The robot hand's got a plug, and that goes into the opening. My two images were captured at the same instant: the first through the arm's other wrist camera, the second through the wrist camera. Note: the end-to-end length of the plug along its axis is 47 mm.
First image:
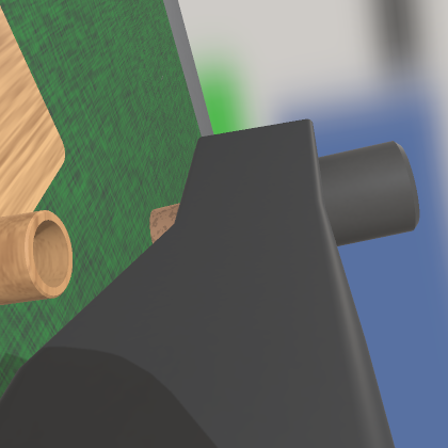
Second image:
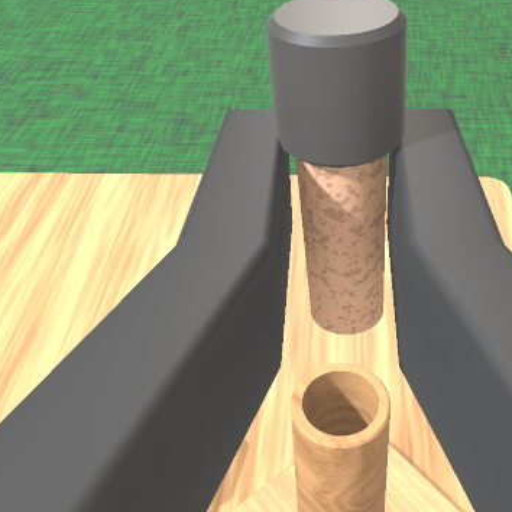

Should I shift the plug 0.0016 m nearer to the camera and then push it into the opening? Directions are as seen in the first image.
Not yet. Tilt the plug's tail end 4° toward the bottom of the picture, pivoting on its tip. Then make that move, and slide it straight in.
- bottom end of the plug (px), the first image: [160, 237]
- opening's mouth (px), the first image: [52, 253]
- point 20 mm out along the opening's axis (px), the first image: [152, 238]
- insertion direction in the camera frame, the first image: [-0.98, 0.15, 0.12]
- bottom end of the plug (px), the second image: [347, 308]
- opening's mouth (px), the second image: [340, 402]
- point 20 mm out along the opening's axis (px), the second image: [340, 319]
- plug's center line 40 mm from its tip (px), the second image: [337, 65]
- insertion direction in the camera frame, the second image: [0.01, 0.82, 0.58]
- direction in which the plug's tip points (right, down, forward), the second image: [0.04, 0.85, 0.52]
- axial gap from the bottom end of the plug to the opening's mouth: 0.0210 m
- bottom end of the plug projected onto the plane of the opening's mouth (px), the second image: [346, 395]
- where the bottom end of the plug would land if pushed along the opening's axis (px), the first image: [56, 253]
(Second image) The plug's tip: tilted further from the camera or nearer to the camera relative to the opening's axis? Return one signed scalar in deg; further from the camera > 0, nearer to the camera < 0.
-4
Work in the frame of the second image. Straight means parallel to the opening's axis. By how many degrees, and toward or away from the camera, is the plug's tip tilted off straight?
4 degrees, toward the camera.
